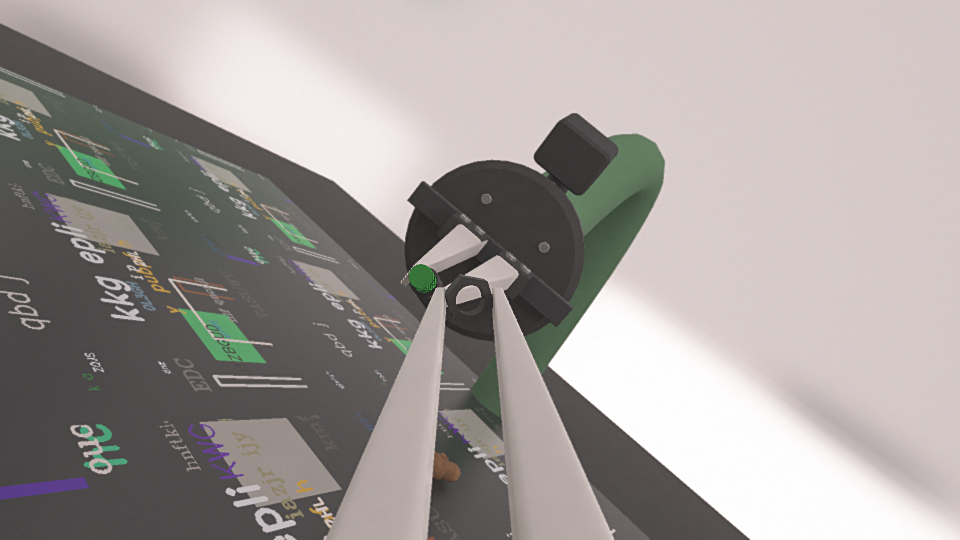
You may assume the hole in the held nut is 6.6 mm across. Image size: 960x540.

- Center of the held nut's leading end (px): (466, 297)

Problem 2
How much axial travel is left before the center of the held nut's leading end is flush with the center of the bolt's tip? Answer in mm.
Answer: Can't tell exactly from nearly end-on: probably 0 to 7 mm. A look from the side would help.
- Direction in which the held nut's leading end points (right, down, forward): [-0.19, -0.10, 0.98]
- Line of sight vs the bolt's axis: 8 degrees
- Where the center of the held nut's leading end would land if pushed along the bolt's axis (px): (467, 298)

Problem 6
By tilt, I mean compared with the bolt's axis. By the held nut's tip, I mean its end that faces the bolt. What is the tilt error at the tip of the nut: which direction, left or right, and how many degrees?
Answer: Left, 10°

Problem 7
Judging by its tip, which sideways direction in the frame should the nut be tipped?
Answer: Right

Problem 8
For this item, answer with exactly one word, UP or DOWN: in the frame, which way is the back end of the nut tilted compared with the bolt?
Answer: DOWN
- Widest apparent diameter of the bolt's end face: 25 px
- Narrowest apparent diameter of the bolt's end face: 24 px
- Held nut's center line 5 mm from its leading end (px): (470, 300)

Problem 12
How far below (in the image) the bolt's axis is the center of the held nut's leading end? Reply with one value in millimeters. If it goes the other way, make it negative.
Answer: 5.1

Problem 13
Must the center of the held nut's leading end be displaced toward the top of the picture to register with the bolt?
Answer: Yes
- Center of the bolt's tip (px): (420, 276)
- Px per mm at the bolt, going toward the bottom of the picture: 4.3

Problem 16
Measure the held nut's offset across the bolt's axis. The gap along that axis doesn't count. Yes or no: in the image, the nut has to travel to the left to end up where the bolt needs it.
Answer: Yes
